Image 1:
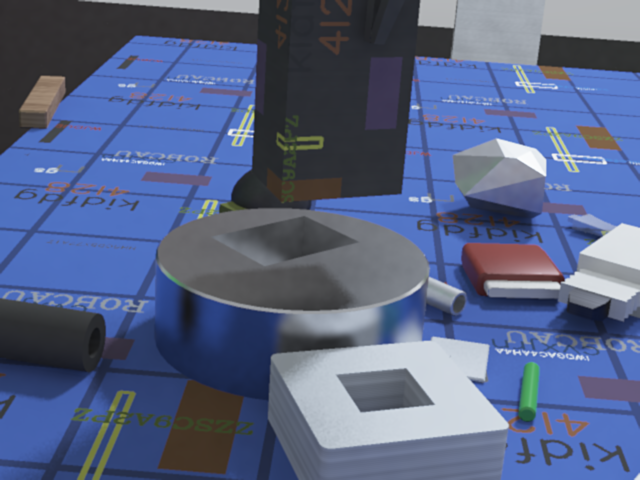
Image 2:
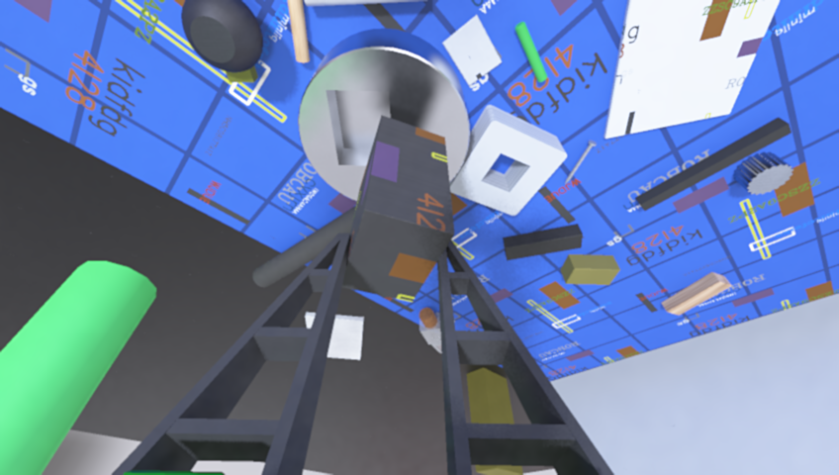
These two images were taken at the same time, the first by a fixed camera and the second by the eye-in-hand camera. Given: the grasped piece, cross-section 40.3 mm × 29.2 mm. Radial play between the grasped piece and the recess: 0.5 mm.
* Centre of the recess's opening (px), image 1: [285, 239]
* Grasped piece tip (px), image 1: [325, 183]
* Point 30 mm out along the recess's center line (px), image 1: [290, 155]
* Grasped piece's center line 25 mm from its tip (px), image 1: [330, 107]
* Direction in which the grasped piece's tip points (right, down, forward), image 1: [-0.06, 0.93, 0.36]
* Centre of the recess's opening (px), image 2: [361, 131]
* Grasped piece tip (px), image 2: [399, 164]
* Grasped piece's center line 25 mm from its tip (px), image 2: [397, 197]
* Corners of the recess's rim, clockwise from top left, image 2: [325, 90], [389, 91], [392, 166], [338, 165]
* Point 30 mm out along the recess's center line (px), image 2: [353, 163]
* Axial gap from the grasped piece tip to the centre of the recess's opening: 26.6 mm
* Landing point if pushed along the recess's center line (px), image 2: [401, 136]
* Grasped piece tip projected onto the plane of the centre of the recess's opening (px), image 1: [320, 260]
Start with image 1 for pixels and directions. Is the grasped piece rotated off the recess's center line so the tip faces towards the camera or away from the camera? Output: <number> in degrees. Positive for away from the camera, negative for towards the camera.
0
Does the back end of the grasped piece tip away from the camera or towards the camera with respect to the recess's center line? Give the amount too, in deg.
0 deg
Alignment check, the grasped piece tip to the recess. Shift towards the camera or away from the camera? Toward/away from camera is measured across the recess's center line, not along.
Away
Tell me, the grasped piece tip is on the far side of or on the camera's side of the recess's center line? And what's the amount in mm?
17.3 mm to the camera's side
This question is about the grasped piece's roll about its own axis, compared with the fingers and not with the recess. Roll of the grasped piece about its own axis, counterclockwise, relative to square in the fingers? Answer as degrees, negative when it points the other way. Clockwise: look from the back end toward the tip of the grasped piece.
-19
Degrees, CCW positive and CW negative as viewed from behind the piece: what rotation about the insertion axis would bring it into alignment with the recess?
19°
